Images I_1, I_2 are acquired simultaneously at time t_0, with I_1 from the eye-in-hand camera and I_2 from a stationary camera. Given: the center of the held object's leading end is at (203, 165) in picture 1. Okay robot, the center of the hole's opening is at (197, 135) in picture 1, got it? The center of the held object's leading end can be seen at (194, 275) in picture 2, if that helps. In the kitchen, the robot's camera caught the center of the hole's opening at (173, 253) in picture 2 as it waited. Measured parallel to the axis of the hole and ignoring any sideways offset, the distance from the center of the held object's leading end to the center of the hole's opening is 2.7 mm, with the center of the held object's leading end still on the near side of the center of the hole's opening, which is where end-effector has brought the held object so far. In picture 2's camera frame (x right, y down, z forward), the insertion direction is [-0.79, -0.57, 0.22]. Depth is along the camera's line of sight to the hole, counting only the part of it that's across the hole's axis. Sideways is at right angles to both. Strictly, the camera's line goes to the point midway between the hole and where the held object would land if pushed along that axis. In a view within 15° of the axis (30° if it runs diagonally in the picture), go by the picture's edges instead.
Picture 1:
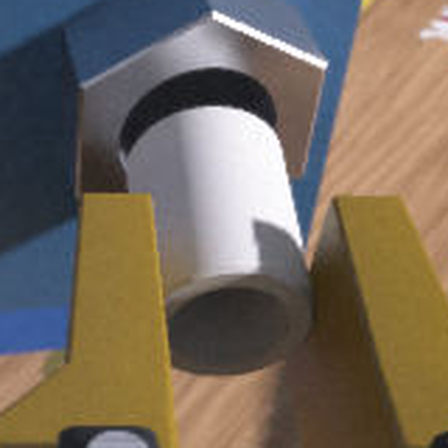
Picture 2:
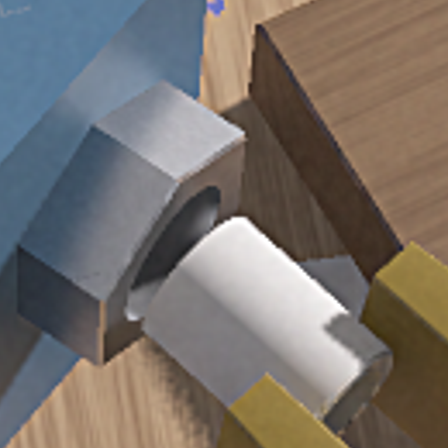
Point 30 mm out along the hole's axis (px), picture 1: (281, 350)
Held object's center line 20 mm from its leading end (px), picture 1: (227, 315)
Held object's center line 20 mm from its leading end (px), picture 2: (334, 401)
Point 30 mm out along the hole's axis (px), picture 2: (409, 411)
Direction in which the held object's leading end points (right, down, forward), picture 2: [-0.71, -0.68, 0.19]
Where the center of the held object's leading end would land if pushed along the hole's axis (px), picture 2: (173, 261)
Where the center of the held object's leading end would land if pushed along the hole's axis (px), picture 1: (197, 149)

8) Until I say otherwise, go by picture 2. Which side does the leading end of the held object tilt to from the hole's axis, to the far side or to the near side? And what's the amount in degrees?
0 degrees

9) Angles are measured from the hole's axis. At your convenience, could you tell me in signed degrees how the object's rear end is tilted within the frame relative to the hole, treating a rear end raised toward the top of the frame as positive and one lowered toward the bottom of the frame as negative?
-8°

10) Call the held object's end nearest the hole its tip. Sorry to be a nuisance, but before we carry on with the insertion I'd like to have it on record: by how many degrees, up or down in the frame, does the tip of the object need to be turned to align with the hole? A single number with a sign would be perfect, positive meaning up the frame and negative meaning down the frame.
-8°

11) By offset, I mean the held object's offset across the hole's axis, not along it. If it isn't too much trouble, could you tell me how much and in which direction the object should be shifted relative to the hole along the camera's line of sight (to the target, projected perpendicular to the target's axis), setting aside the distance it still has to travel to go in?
1.7 mm toward the camera

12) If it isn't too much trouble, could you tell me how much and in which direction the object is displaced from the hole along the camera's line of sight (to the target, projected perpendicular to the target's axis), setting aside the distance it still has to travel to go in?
1.7 mm away from the camera

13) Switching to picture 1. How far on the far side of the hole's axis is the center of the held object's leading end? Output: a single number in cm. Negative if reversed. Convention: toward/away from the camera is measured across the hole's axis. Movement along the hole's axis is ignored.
+0.18

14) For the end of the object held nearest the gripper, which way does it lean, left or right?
left

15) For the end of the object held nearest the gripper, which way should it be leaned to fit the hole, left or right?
right
